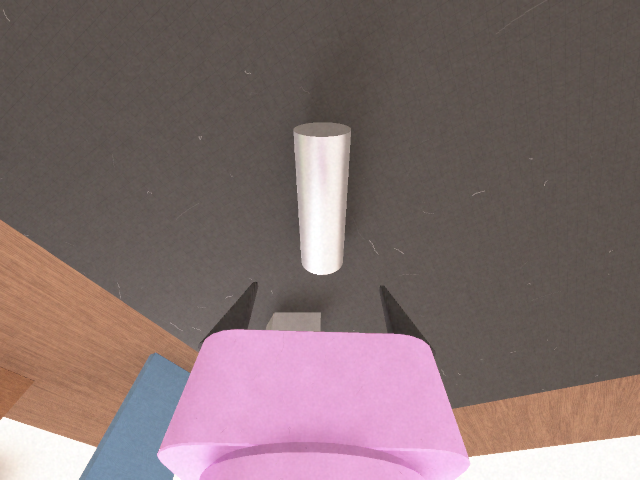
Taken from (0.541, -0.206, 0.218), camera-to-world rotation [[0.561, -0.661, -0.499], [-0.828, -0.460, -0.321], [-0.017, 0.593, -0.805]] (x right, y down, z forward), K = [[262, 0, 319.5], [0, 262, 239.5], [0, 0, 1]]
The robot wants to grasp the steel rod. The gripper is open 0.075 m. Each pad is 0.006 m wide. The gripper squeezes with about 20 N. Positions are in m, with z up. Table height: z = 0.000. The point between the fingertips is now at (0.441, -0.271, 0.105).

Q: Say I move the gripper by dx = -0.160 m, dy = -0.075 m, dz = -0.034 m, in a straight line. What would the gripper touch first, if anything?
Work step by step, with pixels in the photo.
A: Path of the gripper's tip: (318, 286) to (295, 372)
Height above the table: 0.105 m to 0.071 m
Nothing is in the way.
Answer: Nothing

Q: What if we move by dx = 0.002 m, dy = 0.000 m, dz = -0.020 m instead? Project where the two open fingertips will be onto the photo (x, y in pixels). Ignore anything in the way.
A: (265, 260) and (376, 263)

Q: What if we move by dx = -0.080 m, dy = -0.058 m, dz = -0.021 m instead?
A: (281, 344) and (364, 346)

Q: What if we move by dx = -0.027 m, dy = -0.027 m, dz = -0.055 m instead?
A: (285, 269) and (371, 271)

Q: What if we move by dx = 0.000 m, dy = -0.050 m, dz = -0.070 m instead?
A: (324, 249) and (408, 252)

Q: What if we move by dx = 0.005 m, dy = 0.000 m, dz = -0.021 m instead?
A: (267, 257) and (378, 261)

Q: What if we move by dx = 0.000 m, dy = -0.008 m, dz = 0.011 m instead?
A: (267, 303) and (393, 307)

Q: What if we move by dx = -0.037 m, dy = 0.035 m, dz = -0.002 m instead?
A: (184, 292) and (299, 295)

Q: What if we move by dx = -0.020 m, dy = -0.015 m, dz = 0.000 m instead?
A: (265, 310) and (376, 313)
